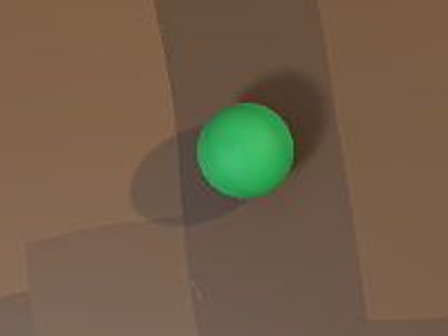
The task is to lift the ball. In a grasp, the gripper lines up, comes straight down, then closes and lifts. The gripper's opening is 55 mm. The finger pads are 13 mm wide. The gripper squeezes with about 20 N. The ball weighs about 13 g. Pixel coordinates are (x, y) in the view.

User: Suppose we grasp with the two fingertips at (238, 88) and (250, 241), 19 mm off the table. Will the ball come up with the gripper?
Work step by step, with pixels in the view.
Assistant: Way in: clear.
The fingers overlap it by 15 mm from their tips.
Width at the pads: 33 mm
Once gripped, the pads press on it about 10° from head-on.
Weight: about 13 g
Center of mass: (245, 150), 0 mm horizontally from the middle of where it's gripped
The pads can hold that.
Answer: Yes.
